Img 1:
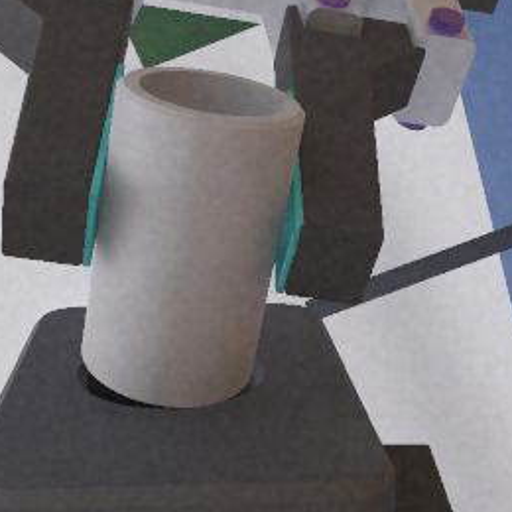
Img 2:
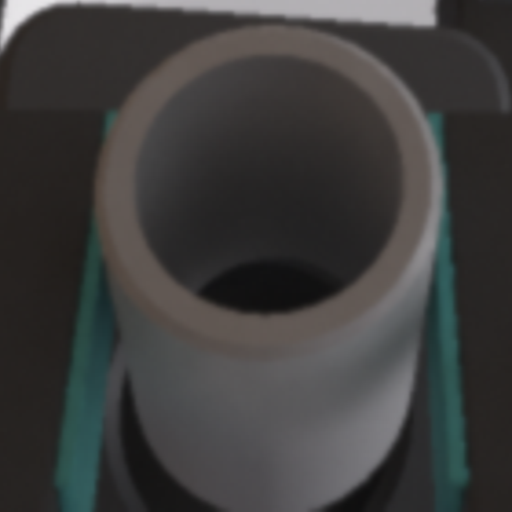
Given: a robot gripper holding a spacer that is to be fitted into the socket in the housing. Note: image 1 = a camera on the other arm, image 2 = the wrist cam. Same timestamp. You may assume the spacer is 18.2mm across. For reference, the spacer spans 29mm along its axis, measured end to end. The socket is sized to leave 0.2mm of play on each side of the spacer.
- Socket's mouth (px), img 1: (171, 370)
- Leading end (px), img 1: (167, 356)
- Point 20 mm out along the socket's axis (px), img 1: (168, 190)
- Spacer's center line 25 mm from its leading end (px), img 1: (205, 135)
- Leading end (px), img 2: (273, 364)
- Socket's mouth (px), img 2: (261, 407)
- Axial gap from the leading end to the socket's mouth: 0.002 m
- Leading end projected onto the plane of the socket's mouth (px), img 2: (268, 369)
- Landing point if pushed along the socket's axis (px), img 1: (167, 378)

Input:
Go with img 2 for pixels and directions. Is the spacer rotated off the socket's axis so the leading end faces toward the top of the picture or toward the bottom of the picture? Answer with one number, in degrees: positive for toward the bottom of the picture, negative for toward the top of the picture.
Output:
11

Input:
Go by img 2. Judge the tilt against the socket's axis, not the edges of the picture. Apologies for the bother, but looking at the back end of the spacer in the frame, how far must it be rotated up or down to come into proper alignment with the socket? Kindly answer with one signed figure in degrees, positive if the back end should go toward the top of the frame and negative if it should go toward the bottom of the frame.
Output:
-11°

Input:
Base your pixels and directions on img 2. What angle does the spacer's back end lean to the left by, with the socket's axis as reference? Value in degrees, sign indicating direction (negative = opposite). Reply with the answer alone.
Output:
9

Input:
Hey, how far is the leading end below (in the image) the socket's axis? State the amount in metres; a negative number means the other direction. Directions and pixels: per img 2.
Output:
-0.002

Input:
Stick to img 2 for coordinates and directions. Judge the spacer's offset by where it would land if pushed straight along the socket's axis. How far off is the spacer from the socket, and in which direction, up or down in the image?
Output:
2 mm up
